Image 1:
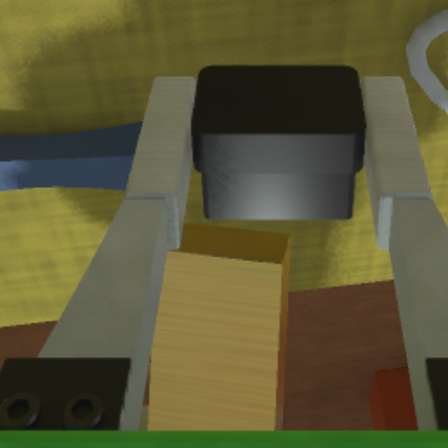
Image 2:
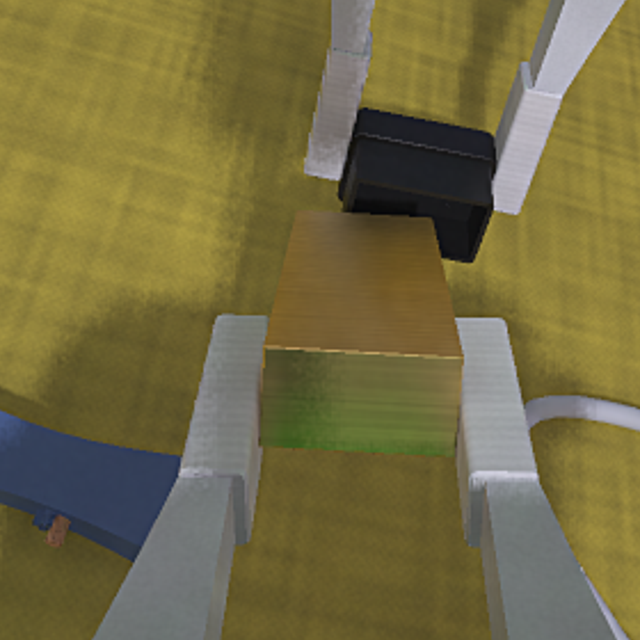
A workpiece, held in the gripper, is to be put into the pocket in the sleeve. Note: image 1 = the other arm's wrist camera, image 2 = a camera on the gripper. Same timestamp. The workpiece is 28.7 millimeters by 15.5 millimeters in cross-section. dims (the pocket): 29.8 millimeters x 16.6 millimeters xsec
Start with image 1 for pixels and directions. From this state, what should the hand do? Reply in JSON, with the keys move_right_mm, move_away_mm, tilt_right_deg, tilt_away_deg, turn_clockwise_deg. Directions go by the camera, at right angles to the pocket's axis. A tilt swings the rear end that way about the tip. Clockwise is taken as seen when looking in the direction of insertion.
{"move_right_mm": 12.3, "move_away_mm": 2.0, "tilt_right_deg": 4, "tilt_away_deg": 25, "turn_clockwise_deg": 9}

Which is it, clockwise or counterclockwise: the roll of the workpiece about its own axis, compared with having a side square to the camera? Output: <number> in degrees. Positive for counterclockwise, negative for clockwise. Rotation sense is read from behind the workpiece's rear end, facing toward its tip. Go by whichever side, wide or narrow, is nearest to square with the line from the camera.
11

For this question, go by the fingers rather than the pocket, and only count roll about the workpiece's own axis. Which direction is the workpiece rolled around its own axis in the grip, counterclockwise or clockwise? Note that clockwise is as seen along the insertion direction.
Clockwise
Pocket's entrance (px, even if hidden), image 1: x=278, y=185
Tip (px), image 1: x=225, y=241
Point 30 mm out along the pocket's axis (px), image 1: x=278, y=277
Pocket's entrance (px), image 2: x=415, y=222
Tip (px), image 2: x=362, y=248
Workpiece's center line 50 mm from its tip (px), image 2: x=361, y=344
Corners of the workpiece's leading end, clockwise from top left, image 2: x=297, y=209, x=431, y=217, x=426, y=287, x=293, y=279
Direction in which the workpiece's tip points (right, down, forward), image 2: [0.00, -0.18, 0.98]
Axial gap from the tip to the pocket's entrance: 15 mm
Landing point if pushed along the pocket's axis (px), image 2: x=365, y=203
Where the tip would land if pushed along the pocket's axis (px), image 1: x=223, y=194

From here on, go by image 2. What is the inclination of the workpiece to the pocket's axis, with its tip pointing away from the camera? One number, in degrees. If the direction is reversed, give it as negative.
25

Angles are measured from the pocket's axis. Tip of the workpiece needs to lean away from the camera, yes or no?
No

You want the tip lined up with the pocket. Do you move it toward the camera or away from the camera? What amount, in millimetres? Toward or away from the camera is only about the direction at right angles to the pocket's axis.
Away, 5 mm

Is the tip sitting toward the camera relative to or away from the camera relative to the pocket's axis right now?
Toward
